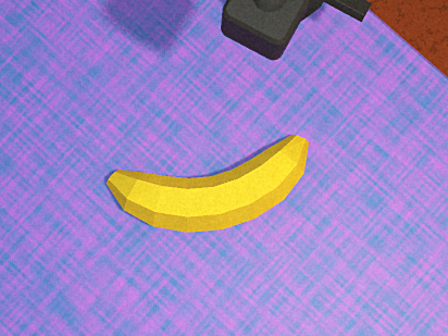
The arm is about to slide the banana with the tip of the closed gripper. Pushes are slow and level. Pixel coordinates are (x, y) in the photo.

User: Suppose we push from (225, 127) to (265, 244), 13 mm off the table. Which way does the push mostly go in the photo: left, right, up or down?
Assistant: down

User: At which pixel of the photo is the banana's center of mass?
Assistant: (214, 192)

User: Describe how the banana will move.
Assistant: It slides, and turns clockwise by about 55° (seen from above).
